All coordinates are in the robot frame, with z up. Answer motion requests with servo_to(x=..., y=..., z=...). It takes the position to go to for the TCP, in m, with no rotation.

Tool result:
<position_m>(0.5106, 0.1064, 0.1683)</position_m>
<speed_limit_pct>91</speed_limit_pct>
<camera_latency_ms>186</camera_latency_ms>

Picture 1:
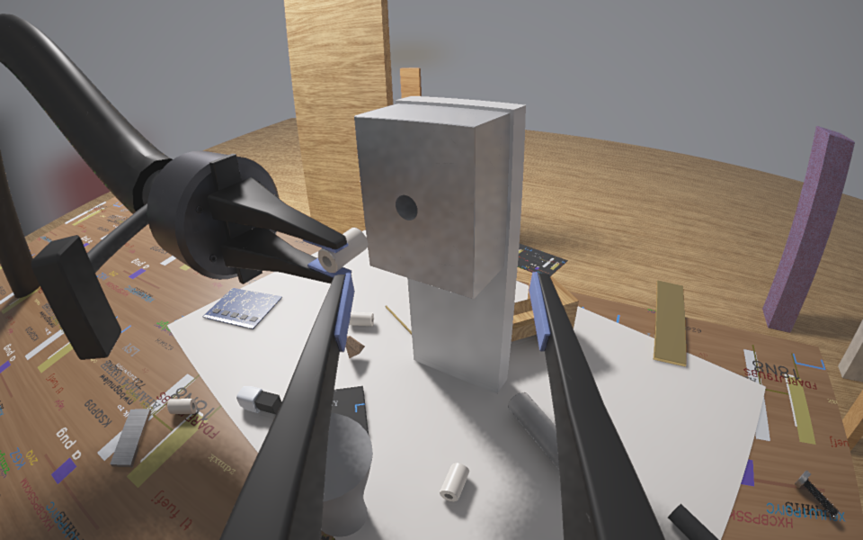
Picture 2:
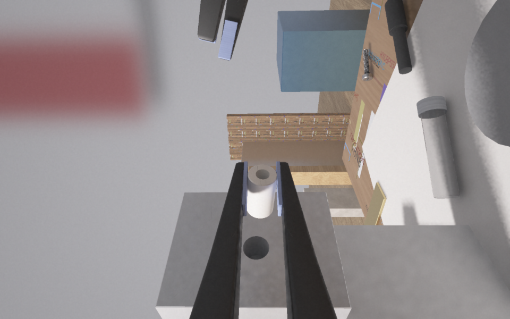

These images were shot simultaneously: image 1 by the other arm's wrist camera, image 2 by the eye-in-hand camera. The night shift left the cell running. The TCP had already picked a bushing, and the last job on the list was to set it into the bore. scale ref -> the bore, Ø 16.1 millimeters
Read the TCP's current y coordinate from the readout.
0.1064 m
